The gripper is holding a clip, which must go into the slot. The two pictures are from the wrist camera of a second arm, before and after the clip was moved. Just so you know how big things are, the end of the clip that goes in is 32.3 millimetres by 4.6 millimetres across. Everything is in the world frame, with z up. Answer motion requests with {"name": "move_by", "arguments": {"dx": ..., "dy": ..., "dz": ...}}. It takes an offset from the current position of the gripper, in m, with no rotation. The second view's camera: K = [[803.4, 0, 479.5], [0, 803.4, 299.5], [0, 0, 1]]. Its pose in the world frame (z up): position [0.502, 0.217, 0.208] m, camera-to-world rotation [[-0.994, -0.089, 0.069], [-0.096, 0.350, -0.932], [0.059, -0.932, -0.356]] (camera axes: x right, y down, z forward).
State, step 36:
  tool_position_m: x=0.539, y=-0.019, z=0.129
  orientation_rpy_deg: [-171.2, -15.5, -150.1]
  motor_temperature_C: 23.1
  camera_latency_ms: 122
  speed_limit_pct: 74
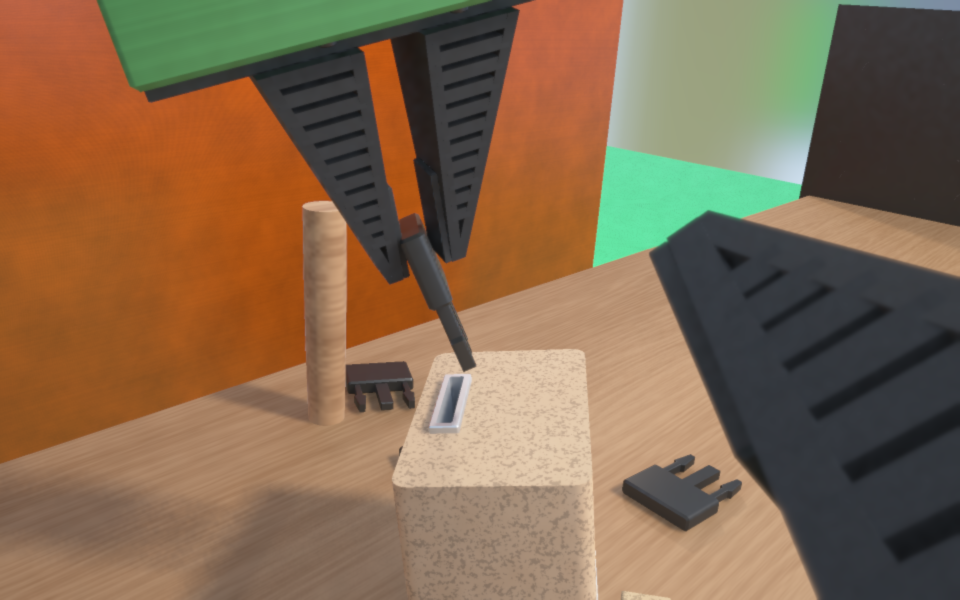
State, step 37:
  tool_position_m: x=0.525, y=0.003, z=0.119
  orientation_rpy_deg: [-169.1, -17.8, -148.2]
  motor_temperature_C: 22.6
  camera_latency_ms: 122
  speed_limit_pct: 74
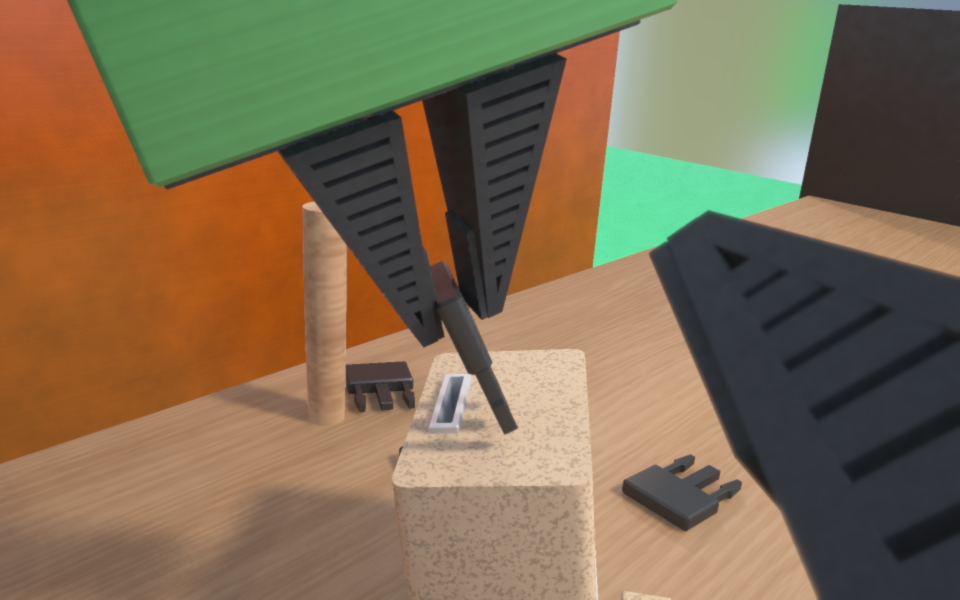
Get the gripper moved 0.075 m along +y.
{"name": "move_by", "arguments": {"dx": 0.000, "dy": 0.075, "dz": 0.000}}
